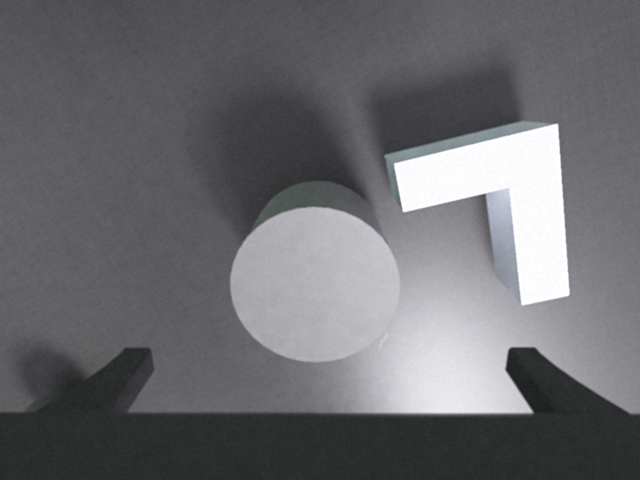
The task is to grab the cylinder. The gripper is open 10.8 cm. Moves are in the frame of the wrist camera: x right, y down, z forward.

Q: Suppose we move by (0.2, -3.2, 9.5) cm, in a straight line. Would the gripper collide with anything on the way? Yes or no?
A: Yes
